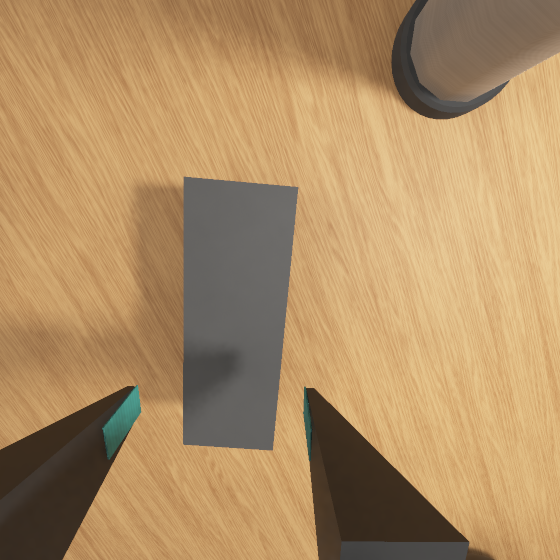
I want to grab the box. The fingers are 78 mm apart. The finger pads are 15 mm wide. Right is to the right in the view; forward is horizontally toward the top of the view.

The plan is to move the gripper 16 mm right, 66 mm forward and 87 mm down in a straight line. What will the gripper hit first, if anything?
The box
